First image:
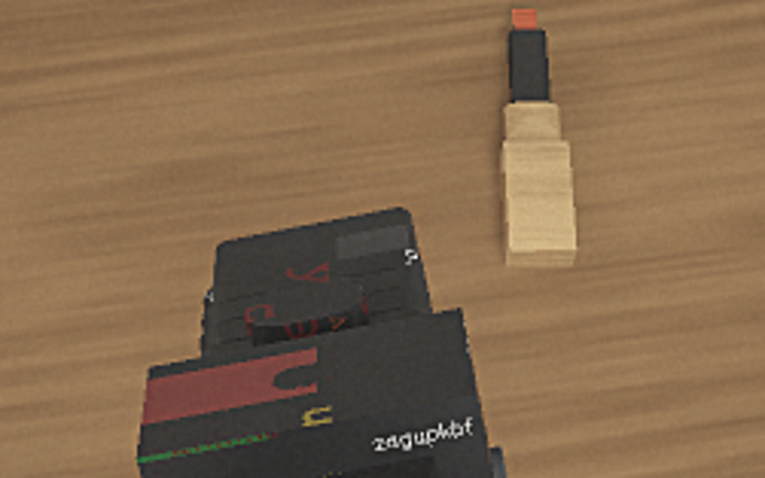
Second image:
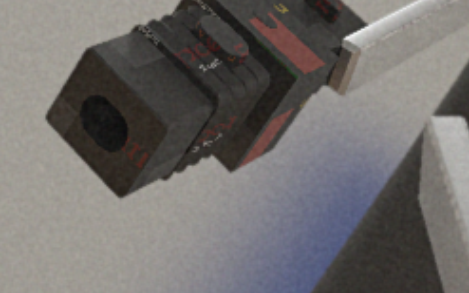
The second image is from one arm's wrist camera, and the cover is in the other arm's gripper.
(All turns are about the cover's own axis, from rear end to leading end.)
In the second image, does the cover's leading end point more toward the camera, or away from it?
Toward
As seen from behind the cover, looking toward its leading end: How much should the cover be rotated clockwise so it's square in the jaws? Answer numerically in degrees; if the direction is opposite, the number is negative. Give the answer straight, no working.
12.4
